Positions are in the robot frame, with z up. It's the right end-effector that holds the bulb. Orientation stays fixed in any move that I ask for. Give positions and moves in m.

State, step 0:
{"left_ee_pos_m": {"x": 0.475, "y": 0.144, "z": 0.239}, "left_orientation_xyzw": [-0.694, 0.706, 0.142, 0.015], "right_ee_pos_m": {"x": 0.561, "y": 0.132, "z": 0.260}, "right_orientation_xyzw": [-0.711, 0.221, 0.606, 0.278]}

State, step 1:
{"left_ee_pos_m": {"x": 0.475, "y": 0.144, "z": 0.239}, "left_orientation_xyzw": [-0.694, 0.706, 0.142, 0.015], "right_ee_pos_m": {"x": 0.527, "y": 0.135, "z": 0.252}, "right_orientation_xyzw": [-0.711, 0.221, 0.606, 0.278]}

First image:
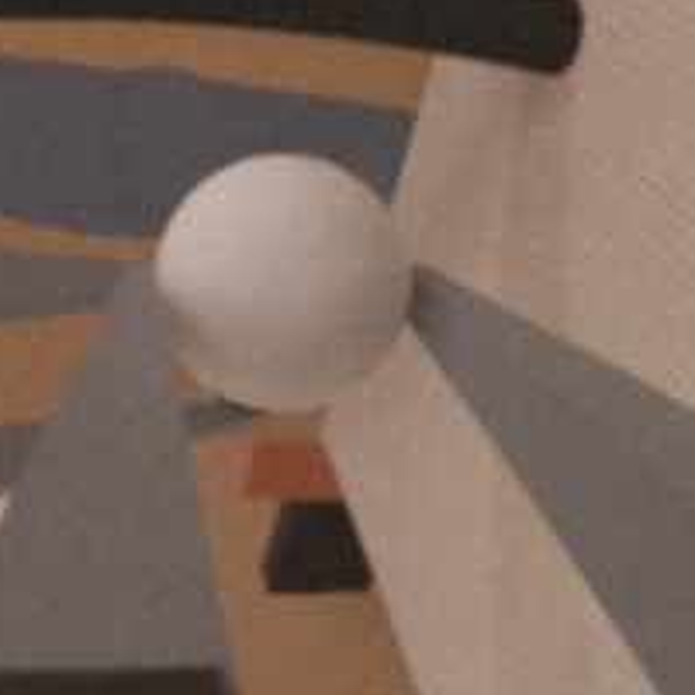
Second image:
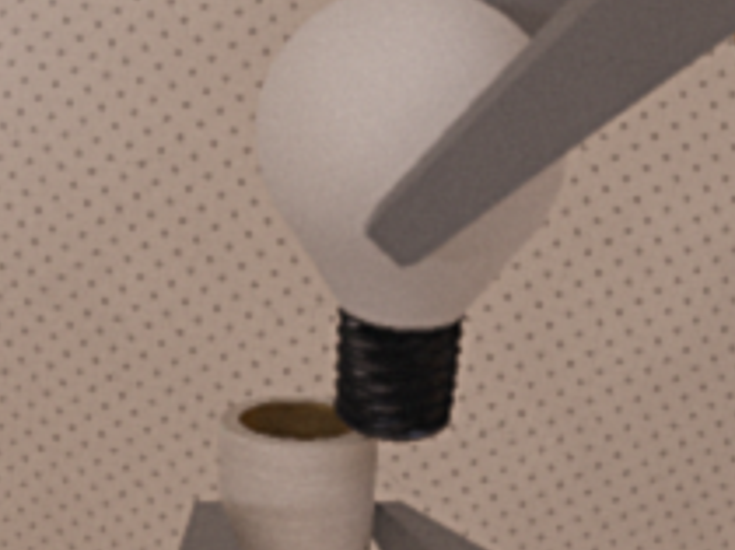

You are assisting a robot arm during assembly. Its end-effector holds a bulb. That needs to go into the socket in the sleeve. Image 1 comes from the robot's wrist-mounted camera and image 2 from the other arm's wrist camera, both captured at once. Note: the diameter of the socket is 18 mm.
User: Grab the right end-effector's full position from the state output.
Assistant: {"x": 0.527, "y": 0.135, "z": 0.252}
